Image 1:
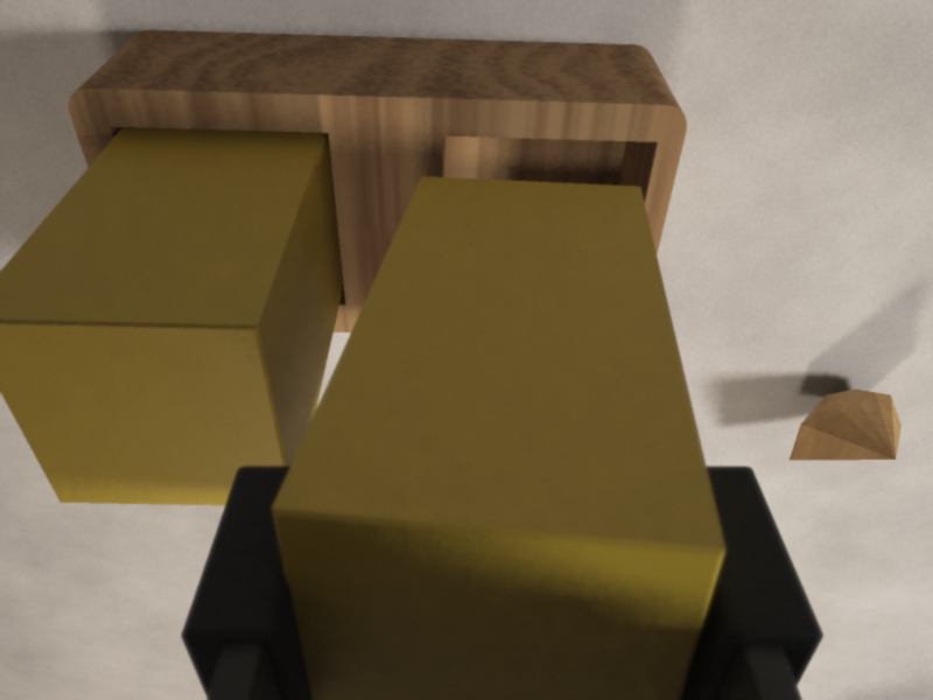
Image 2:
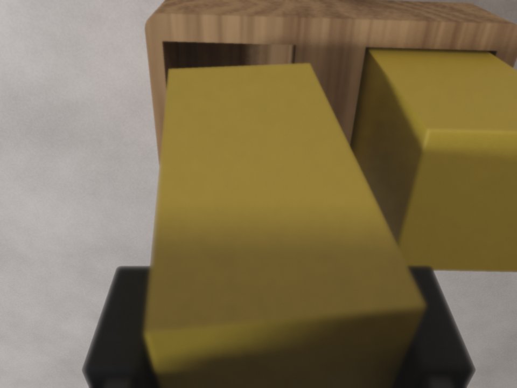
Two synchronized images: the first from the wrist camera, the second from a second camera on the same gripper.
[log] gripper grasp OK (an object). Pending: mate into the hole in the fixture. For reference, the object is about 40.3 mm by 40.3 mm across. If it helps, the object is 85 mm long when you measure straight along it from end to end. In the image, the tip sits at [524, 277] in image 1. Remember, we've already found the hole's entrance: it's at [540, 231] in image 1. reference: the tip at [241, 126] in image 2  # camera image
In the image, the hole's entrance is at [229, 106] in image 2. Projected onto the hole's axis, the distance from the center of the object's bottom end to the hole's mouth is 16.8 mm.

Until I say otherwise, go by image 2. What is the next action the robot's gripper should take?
Swing the object's tail end 7.0° left and 6.1° toward the camera, pivoting on its tip. Shift the object 4.4 mm left. Then guide it straight in.
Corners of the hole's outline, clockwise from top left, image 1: [442, 136], [657, 142], [621, 311], [441, 307]
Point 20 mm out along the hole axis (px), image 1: [548, 286]
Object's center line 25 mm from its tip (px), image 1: [517, 345]
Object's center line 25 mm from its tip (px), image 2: [248, 174]
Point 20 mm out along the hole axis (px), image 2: [226, 131]
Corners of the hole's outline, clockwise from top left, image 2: [162, 41], [295, 45], [287, 161], [172, 158]
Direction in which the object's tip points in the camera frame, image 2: [-0.11, -0.64, 0.76]
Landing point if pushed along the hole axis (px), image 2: [242, 105]
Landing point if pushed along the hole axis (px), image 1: [519, 232]
